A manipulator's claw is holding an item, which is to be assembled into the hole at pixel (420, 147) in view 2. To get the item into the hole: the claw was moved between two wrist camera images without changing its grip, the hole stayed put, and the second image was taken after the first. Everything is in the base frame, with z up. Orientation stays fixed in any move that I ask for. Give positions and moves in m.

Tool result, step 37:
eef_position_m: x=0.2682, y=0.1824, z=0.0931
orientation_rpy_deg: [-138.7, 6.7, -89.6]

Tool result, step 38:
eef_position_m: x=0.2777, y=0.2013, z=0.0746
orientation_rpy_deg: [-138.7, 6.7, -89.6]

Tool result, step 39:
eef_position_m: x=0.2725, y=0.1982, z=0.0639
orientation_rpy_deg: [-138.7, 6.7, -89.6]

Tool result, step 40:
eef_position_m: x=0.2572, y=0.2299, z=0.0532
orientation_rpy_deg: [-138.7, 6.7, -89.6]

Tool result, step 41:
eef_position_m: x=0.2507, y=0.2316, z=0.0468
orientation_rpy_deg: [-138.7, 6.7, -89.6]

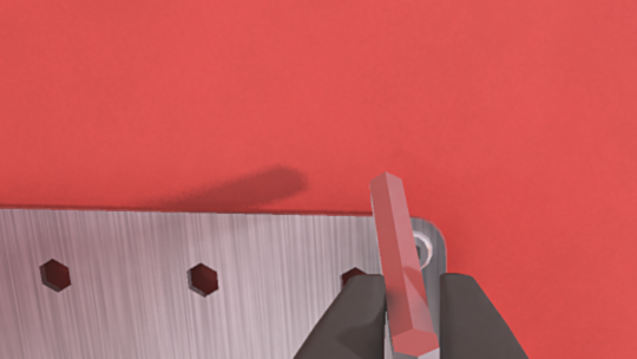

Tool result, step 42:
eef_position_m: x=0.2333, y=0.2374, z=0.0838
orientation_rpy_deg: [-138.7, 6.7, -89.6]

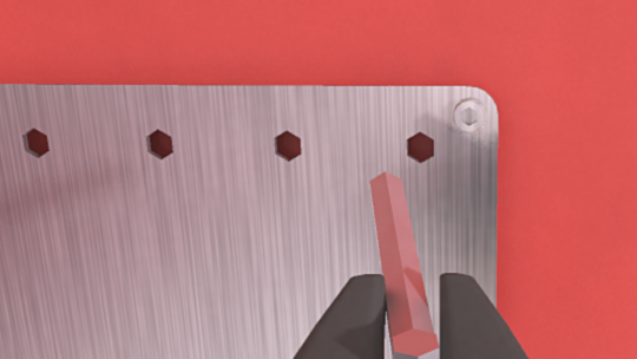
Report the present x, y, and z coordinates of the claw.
x=0.2333, y=0.2374, z=0.0838
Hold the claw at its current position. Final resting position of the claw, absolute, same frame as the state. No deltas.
x=0.2333, y=0.2374, z=0.0838
